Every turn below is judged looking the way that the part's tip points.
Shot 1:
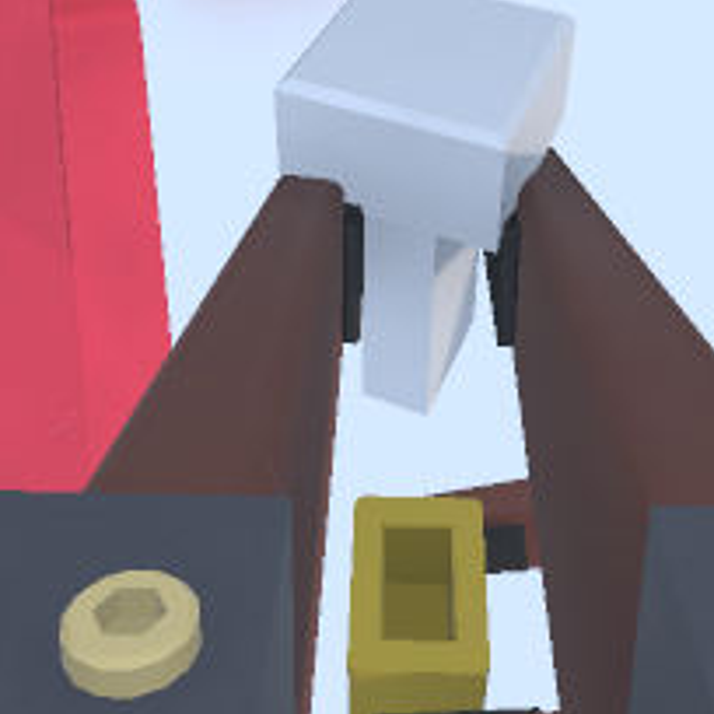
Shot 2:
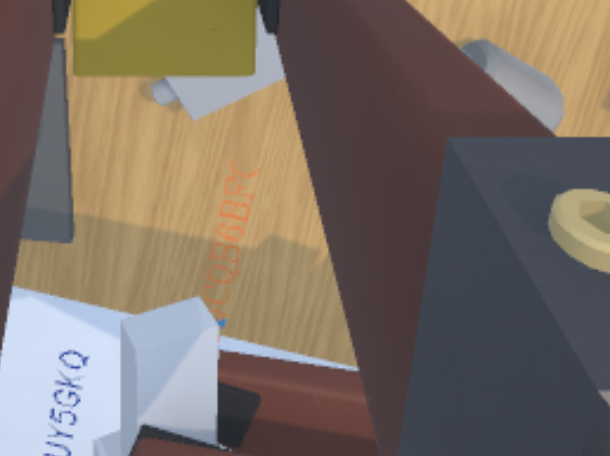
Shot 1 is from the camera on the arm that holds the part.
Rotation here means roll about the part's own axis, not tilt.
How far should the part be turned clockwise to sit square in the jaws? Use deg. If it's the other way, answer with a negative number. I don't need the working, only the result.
-22
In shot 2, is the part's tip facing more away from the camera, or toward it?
Toward
